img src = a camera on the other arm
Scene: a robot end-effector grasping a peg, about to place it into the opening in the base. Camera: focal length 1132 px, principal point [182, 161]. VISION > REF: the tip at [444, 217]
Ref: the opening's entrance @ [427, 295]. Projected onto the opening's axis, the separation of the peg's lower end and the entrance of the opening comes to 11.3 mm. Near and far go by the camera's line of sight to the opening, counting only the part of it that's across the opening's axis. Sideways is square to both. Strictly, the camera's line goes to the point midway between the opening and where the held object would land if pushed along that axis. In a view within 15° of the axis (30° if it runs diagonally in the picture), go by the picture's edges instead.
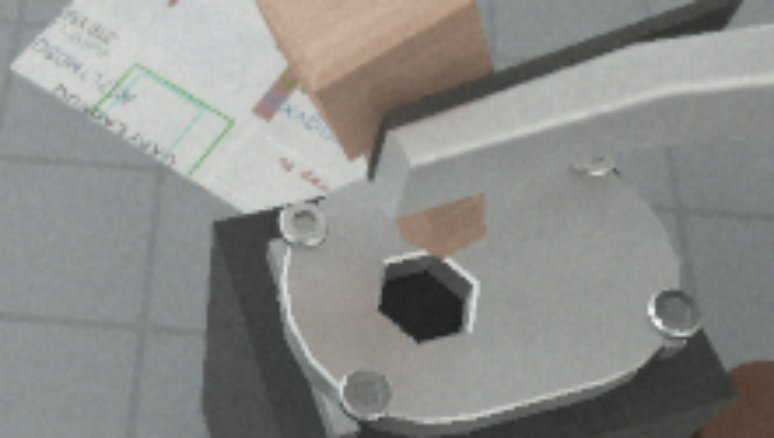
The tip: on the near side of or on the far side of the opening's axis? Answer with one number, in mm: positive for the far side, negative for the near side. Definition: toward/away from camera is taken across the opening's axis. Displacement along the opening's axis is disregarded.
4.3
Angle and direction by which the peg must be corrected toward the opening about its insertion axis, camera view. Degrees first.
7° clockwise
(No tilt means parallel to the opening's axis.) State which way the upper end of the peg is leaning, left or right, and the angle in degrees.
Left, 20 degrees
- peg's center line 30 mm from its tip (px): [385, 69]
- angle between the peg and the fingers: 109°
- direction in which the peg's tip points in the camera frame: [0.37, 0.51, 0.78]
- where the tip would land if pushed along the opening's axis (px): [426, 261]
